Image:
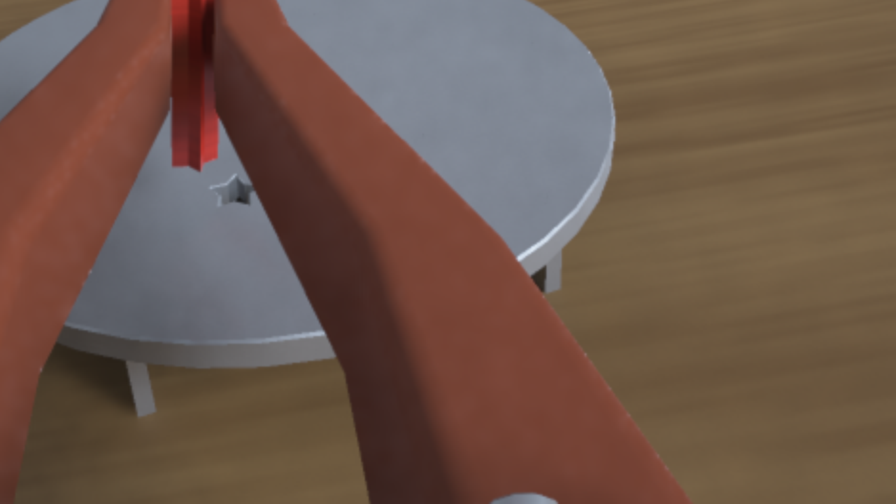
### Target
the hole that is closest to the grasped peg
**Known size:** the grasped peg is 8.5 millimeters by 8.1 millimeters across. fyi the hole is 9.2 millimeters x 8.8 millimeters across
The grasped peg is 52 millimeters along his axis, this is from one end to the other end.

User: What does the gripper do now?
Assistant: Tilt the grasped peg's back end 8 degrees left, pivoting on its tip. Roll it 13 degrees counterclockwise, as seen from its back end. Move the grasped peg 6.6 mm right and 1.7 mm away from the camera. Then push it straight in.

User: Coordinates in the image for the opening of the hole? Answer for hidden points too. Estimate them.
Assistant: [234, 191]

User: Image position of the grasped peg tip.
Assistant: [192, 159]

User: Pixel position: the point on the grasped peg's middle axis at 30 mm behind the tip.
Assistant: [192, 3]

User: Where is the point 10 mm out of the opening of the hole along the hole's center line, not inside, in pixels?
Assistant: [228, 145]

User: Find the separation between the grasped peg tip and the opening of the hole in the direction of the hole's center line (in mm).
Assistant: 9.5 mm

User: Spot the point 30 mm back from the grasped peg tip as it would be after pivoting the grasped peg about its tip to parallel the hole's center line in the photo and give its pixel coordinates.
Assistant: [167, 5]

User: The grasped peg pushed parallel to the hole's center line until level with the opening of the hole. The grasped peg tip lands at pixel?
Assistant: [199, 202]
